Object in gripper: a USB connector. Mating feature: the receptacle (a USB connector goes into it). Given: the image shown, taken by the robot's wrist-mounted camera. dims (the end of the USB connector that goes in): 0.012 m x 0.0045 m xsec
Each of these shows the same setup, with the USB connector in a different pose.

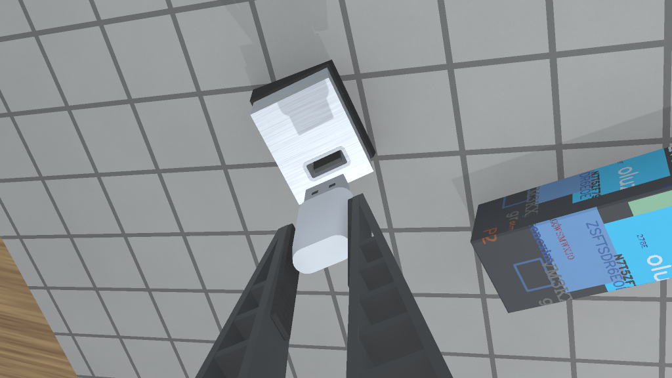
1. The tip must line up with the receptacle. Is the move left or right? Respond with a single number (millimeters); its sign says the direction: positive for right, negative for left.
0
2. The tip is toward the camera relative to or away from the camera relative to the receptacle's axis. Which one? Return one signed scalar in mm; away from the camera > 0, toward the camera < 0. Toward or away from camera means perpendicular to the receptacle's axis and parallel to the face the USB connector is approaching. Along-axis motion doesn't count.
-1
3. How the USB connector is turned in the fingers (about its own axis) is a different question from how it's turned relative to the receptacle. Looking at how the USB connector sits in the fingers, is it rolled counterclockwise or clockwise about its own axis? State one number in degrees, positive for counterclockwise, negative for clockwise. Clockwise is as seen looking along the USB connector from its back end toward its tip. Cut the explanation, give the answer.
0

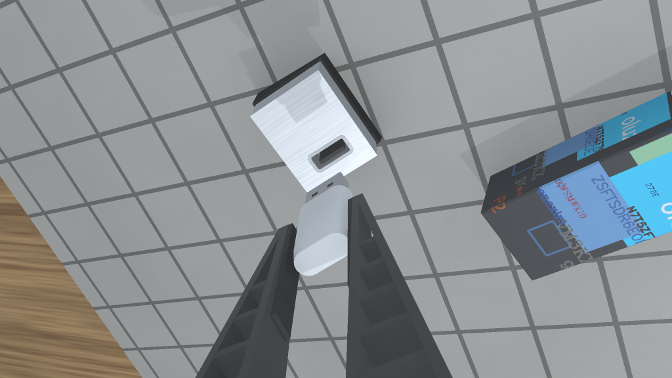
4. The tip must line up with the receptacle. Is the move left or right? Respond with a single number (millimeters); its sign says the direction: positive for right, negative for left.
0
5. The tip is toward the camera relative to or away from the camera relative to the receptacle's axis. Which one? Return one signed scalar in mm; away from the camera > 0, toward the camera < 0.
0
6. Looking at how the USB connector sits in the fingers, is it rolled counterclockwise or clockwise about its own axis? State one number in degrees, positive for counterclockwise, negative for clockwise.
9

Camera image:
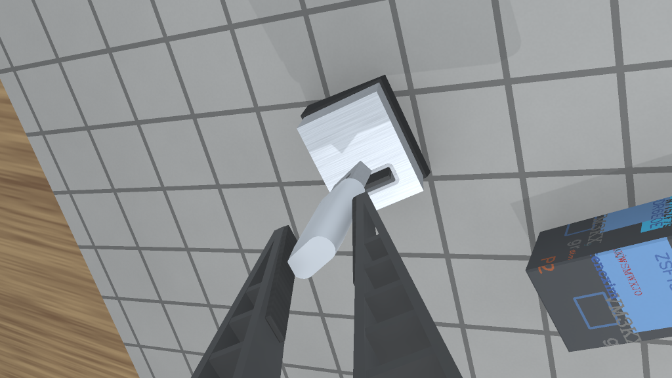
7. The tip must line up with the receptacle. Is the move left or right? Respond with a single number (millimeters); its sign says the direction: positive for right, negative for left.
6
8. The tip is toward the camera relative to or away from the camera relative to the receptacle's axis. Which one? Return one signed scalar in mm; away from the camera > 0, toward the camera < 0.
-5
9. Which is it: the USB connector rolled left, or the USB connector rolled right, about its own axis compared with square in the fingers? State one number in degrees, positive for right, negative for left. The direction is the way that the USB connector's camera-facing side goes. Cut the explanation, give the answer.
-24

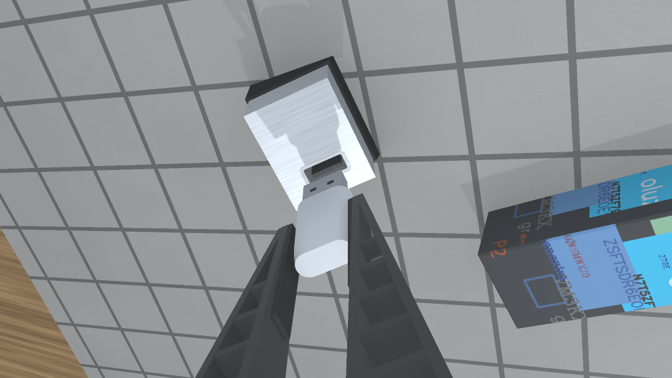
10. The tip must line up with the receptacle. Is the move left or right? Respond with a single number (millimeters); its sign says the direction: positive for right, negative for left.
0
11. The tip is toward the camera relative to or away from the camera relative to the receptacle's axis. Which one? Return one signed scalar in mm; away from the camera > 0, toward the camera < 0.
0
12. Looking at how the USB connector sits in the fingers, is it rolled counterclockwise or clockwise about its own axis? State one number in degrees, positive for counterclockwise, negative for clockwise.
0
